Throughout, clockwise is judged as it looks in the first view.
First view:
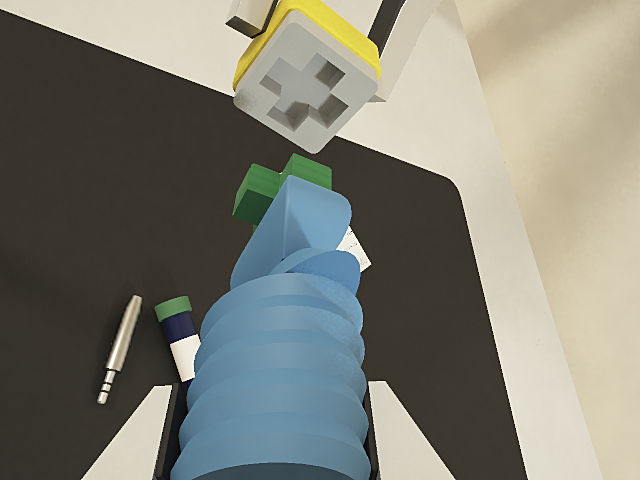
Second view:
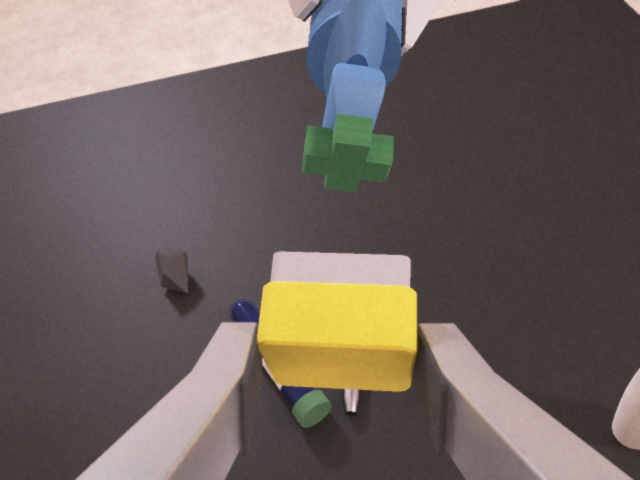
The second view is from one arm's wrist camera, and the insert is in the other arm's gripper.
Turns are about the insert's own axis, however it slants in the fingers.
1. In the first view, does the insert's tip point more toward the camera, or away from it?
away
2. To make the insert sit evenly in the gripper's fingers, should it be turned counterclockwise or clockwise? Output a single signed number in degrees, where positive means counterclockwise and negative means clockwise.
25.6
